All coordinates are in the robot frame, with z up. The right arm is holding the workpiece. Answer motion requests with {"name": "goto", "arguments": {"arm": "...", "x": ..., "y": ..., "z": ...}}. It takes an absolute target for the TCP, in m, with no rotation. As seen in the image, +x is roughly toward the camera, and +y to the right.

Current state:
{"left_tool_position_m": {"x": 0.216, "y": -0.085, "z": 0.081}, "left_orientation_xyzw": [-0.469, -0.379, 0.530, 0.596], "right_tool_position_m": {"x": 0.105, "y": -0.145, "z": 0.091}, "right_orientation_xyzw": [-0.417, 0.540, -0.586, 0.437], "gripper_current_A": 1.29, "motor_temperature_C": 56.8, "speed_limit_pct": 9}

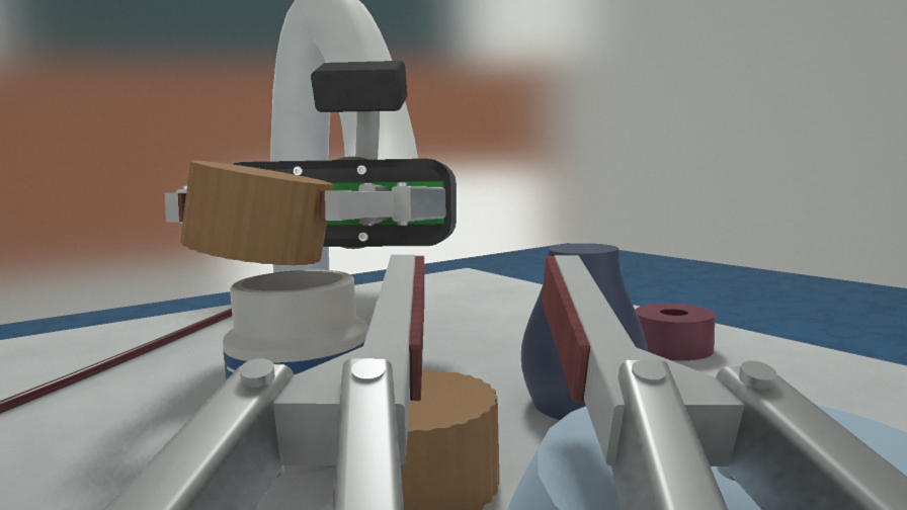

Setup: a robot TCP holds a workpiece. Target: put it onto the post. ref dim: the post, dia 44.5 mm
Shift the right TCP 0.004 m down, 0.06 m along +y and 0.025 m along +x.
{"name": "goto", "arguments": {"arm": "right", "x": 0.130, "y": -0.085, "z": 0.087}}
